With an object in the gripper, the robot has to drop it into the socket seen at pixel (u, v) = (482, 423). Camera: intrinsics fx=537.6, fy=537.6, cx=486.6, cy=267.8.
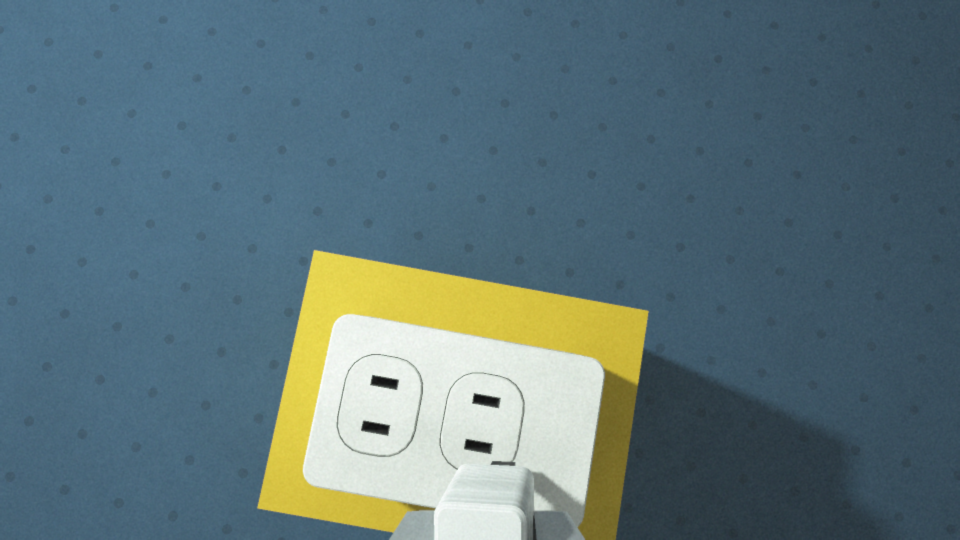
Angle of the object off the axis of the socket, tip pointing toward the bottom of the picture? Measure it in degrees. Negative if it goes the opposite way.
-7

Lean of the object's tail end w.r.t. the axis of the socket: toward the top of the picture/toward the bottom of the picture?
Down

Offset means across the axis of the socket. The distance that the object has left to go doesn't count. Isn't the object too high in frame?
No

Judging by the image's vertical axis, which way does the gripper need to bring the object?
Up

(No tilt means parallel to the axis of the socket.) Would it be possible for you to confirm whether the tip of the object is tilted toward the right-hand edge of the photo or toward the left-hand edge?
It is tilted toward the right-hand edge.

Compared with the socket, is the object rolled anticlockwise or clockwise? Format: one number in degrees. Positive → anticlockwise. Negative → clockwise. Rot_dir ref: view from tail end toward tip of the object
10

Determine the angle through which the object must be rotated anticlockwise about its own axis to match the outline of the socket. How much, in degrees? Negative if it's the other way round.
-10
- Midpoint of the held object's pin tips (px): (504, 487)
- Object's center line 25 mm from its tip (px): (490, 532)
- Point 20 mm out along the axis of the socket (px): (484, 437)
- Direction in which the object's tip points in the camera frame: [0.16, 0.00, 0.99]
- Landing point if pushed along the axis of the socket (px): (503, 482)
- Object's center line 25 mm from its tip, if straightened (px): (511, 519)
